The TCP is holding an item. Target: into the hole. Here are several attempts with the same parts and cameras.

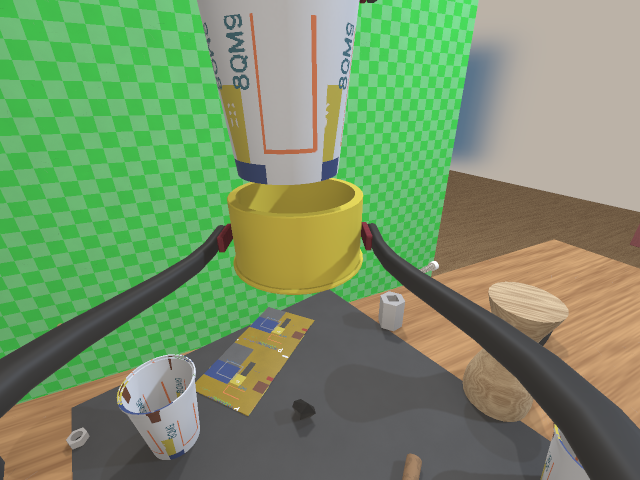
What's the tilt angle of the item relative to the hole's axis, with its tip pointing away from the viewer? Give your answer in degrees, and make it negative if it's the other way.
0
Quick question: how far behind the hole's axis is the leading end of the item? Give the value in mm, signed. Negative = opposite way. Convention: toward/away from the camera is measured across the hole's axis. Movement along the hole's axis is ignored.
-1.0
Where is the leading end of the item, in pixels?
[288, 171]
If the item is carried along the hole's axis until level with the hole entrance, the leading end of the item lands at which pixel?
[290, 192]

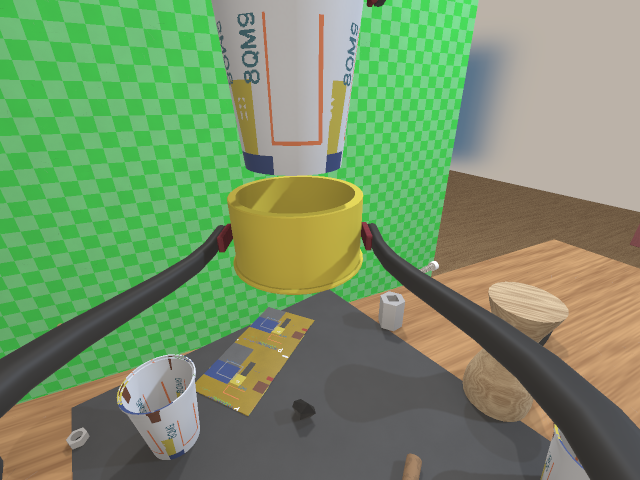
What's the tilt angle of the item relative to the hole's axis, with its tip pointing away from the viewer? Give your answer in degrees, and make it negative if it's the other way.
-1
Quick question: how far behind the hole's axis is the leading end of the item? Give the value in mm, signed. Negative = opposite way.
4.8
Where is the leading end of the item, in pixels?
[293, 164]
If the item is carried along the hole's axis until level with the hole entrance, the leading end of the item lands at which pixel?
[295, 188]

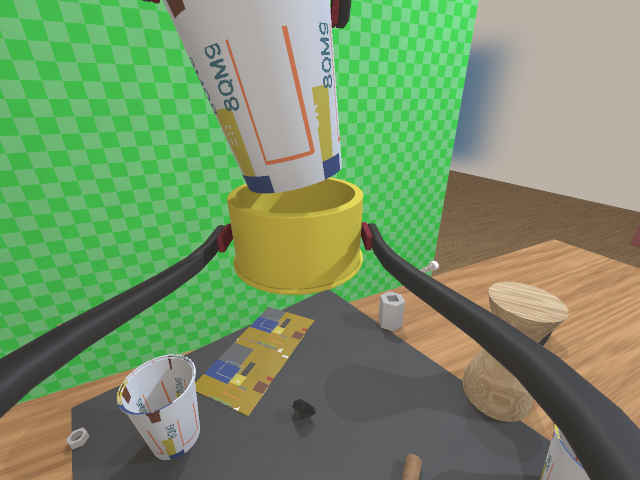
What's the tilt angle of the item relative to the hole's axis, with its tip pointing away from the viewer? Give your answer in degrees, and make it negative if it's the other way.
0
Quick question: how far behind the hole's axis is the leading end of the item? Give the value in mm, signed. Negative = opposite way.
2.3
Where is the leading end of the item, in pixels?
[295, 175]
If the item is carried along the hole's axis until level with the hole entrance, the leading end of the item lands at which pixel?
[295, 190]

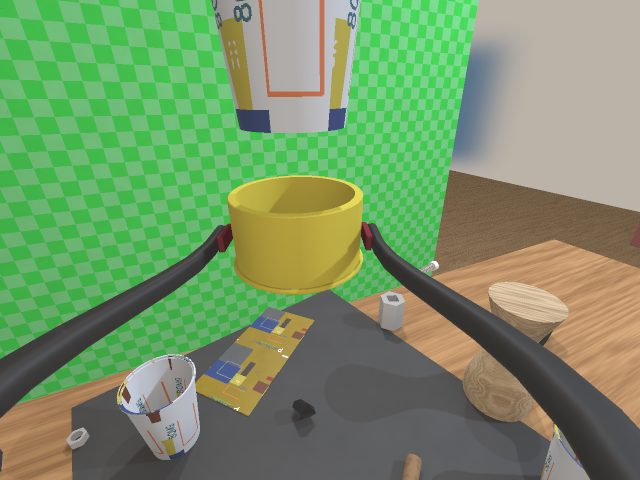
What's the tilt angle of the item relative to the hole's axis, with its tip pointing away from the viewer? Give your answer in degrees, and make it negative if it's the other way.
0
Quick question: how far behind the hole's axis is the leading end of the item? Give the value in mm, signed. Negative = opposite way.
0.0
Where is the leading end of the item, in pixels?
[293, 126]
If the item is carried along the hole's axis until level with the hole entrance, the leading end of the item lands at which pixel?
[296, 192]

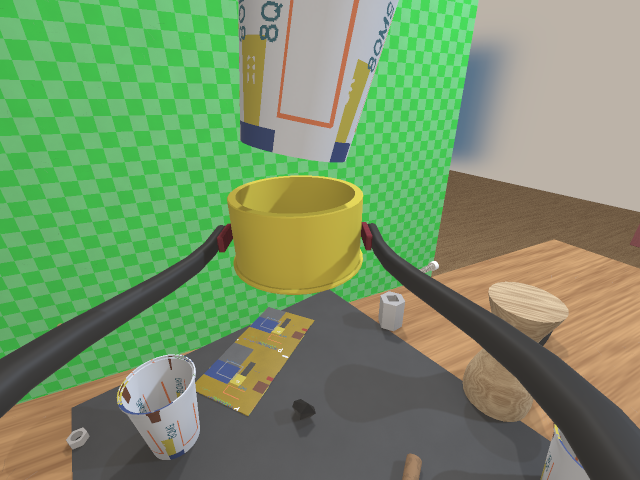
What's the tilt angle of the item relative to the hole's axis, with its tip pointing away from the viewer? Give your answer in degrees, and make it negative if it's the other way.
-3
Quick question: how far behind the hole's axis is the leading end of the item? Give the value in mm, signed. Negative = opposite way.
-4.8
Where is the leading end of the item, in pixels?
[294, 149]
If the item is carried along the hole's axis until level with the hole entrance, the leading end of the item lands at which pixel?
[296, 195]

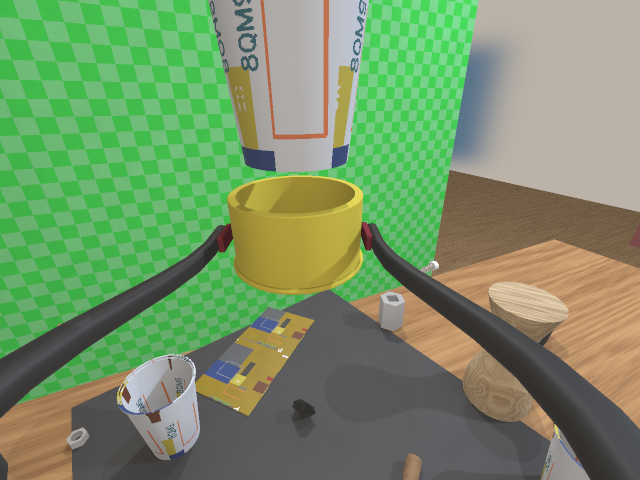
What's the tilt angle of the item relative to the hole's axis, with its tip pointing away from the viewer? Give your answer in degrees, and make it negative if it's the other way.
0
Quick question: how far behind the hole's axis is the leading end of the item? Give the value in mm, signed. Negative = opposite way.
-2.7
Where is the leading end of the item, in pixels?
[296, 159]
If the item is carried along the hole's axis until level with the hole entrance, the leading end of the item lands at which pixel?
[298, 193]

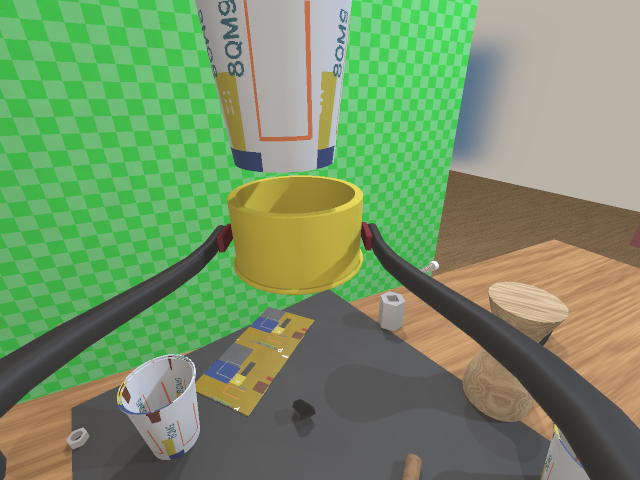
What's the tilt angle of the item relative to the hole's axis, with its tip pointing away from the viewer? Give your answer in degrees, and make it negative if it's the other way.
0
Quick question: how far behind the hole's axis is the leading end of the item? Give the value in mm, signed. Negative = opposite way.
1.8
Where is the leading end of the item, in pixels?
[285, 160]
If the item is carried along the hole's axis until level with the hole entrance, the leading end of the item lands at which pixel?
[286, 191]

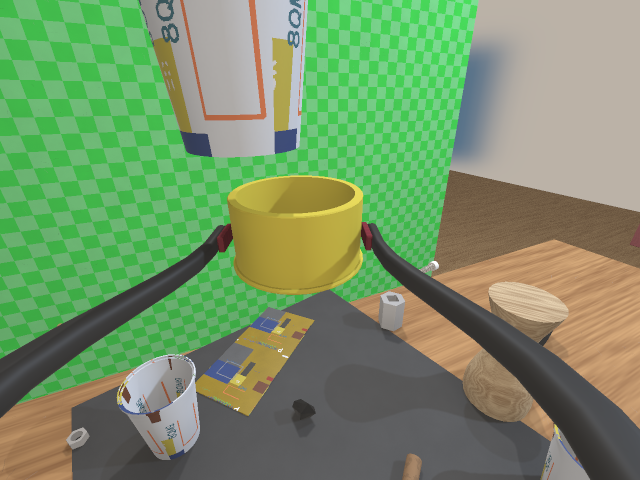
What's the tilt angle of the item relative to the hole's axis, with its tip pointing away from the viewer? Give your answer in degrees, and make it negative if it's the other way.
0
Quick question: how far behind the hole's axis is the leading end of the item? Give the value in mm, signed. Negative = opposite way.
-5.6
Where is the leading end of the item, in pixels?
[244, 146]
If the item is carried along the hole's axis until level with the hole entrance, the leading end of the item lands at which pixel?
[251, 199]
